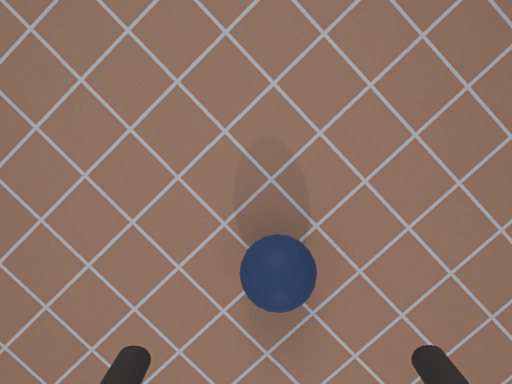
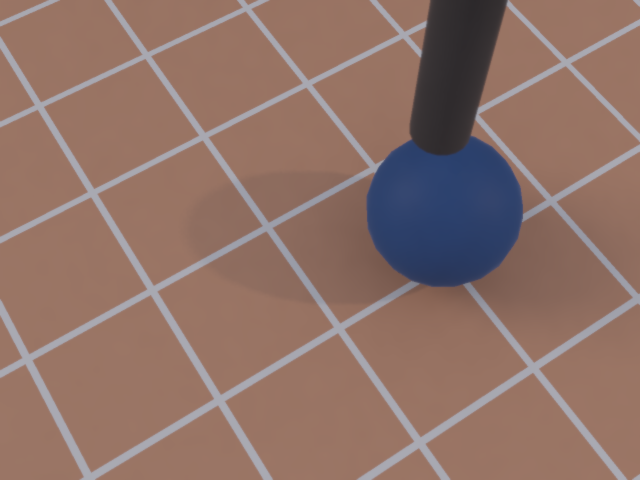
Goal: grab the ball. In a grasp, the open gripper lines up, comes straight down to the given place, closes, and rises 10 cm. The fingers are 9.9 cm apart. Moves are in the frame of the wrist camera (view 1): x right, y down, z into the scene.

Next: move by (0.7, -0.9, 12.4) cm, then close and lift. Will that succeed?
Yes.

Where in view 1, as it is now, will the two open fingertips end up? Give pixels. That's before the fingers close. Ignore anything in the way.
(206, 272) and (354, 272)

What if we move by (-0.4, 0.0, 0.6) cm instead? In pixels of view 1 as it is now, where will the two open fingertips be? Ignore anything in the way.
(144, 352) and (395, 352)

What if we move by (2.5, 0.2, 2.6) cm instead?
(221, 339) and (445, 338)

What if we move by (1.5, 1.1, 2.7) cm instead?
(200, 359) and (423, 359)
